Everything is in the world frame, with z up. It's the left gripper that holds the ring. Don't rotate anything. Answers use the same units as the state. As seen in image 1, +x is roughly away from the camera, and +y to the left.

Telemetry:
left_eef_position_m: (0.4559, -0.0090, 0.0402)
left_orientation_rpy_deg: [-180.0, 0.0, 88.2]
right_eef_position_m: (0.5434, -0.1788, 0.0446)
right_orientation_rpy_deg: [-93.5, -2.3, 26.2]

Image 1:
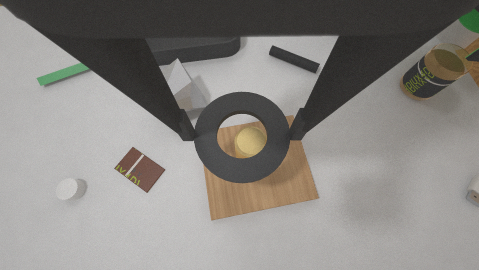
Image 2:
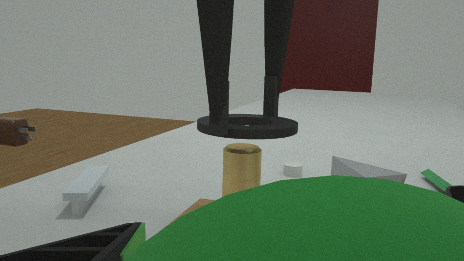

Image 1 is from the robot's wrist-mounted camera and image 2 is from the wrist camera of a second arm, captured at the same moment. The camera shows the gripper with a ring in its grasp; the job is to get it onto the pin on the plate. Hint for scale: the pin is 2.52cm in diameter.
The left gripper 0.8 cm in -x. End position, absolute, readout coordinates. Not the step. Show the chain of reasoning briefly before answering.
Now at (0.4559, -0.0090, 0.0402)
Move by (-0.0080, 0.0000, 0.0000)
x: 0.4559 - 0.0080 = 0.4479
y: -0.0090 + 0.0000 = -0.0090
z: 0.0402 + 0.0000 = 0.0402
Answer: (0.4479, -0.0090, 0.0402)
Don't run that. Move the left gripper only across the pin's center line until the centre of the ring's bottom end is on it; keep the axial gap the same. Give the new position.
(0.4561, -0.0158, 0.0402)
